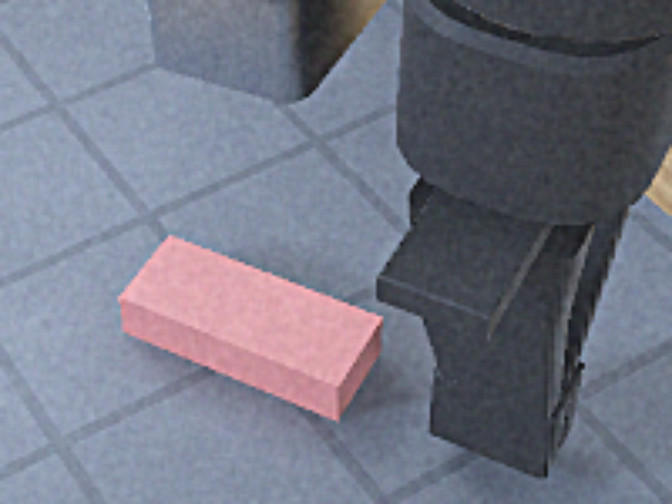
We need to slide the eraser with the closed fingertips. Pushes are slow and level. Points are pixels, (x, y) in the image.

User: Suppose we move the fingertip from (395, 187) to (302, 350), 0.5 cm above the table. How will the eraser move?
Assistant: It slides, and turns clockwise by about 20° (seen from above).

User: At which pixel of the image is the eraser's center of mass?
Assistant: (250, 324)
